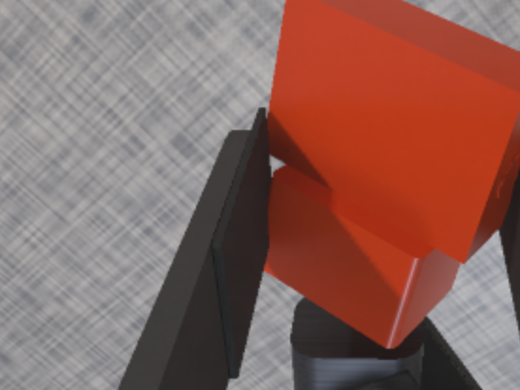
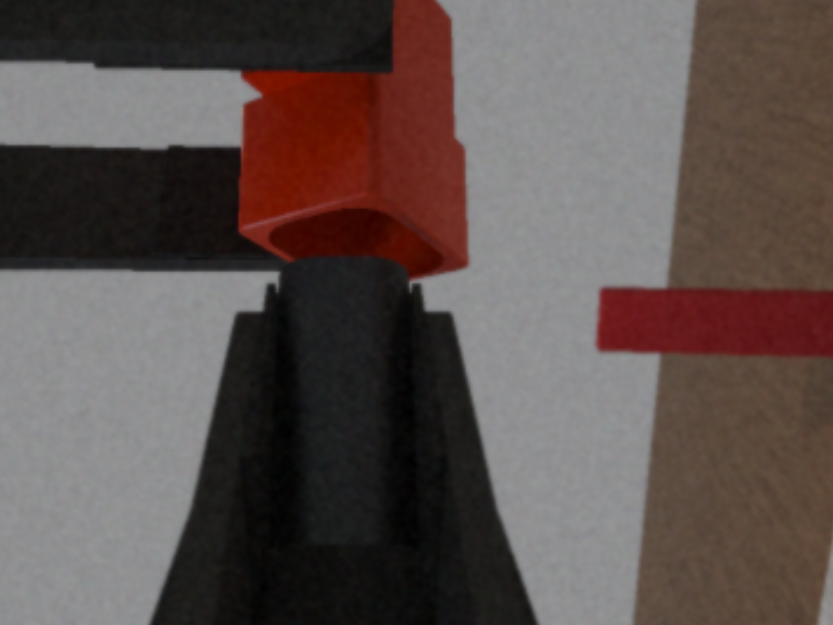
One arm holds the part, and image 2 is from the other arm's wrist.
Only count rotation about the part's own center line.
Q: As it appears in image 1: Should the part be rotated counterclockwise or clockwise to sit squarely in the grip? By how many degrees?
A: Counterclockwise, 31.8°
